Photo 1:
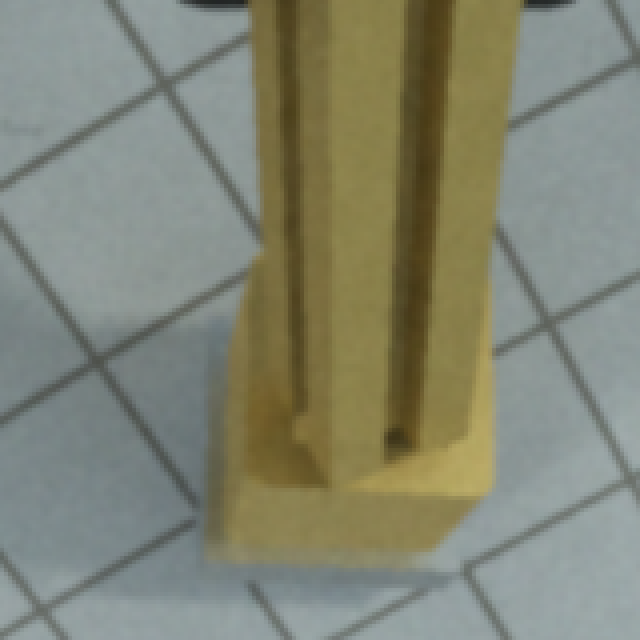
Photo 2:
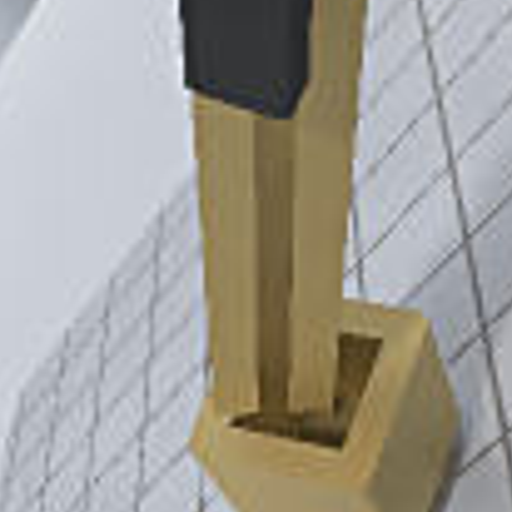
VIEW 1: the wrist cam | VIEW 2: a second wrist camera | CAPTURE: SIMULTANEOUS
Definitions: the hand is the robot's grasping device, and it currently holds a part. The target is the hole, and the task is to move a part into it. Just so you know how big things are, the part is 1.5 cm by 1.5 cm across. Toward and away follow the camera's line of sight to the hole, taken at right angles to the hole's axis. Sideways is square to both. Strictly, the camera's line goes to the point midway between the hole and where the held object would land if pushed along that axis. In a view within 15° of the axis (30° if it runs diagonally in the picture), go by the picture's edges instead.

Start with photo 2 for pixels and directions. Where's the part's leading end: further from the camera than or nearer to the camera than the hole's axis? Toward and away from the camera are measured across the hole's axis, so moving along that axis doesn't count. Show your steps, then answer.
Photo 2: leading end at [269, 361], hole at [306, 383]
Photo 1: leading end at [368, 406], hole at [371, 371]
Let g be the gap along the axis, d the offset away from photo 2's camera, and s the offset to the right in photo 2
s ≈ -2.7 mm
In photo 2 it looks 4.6 mm out along the axis: 0.55 g + 0.83 d + 0.01 s = 4.6
In photo 1 it looks -3.3 mm out along the axis: 0.36 g - 0.88 d + 0.3 s = -3.3
Solving: g = 2.6 mm, d = 3.9 mm
=> further
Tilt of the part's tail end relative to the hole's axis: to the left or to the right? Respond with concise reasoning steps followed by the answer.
Leading end at [269, 361]
30 mm back along its center line: [270, 202]
If it were straight, that would be at [188, 219]
The difference has a component of 79.6 px to the right
At about 9.43 px/mm, that's 79.6 / 9.43 = 8.4 mm
Its tail end leans asin(8.4 / 30) = 16° that way, so its leading end points to the left
=> right
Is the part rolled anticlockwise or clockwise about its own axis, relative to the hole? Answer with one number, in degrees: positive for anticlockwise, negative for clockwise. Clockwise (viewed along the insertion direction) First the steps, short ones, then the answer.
Across its leading end, its midline runs from [211, 364] to [328, 359]
Matched to the hole, that would run from [215, 343] to [324, 380]
So it's rolled about 25° anticlockwise
=> +25
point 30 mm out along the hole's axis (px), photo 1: [428, 261]
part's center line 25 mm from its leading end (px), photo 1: [372, 255]
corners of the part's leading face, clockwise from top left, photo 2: [208, 314], [324, 310], [332, 410], [213, 415]
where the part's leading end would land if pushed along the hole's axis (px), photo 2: [275, 371]
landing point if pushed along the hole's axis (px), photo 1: [364, 414]
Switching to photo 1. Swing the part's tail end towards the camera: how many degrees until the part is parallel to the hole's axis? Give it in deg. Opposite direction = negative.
+10
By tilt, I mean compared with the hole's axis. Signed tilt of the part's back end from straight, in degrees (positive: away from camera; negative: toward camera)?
+10°
